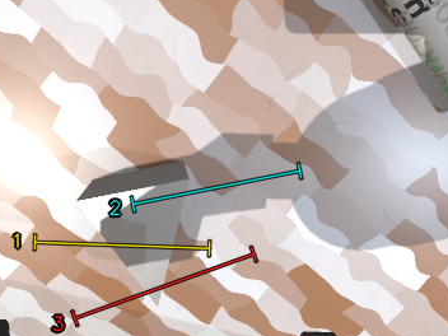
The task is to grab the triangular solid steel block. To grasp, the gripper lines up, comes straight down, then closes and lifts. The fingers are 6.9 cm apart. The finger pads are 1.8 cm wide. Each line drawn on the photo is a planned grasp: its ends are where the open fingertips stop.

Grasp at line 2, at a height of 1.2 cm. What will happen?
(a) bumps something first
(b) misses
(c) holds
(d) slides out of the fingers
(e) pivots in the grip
a
